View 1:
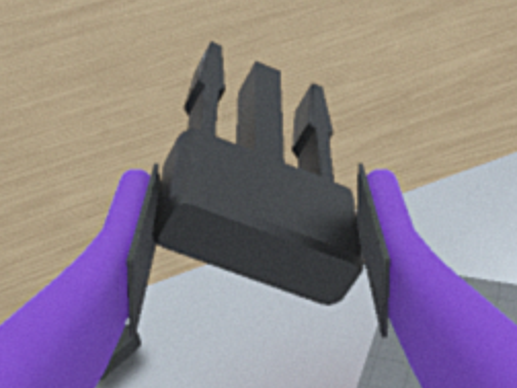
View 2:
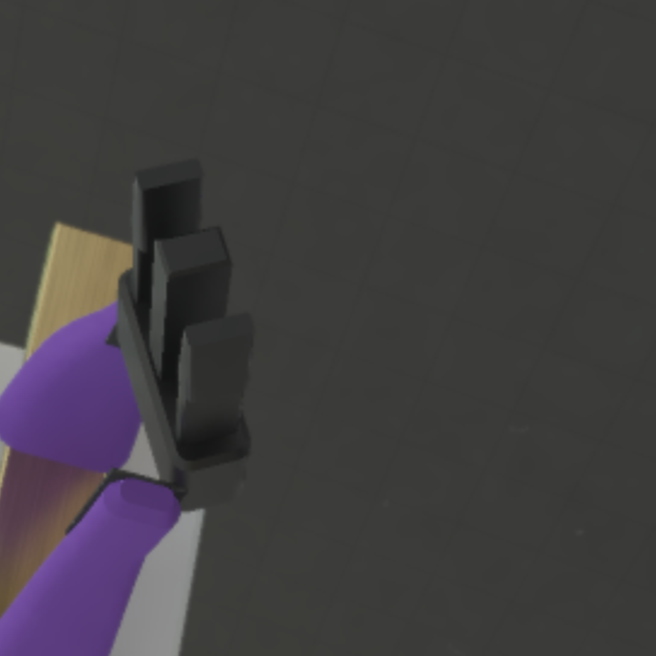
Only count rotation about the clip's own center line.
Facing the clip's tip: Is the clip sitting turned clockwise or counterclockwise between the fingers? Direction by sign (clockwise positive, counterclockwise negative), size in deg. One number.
-26
